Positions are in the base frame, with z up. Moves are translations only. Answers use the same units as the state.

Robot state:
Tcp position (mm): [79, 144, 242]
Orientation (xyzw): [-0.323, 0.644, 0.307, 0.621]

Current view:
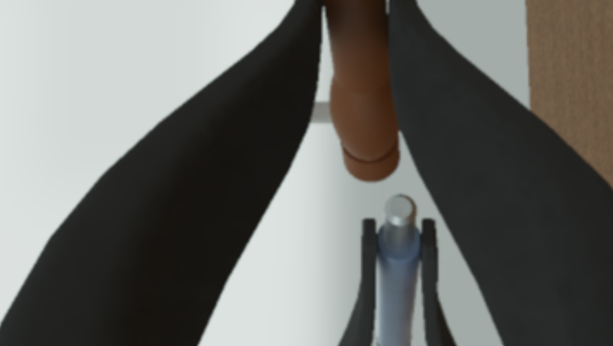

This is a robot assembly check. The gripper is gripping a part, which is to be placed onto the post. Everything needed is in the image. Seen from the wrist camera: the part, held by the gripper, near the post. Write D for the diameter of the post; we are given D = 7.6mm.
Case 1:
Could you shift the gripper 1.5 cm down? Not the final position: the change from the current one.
[0, 0, -15]
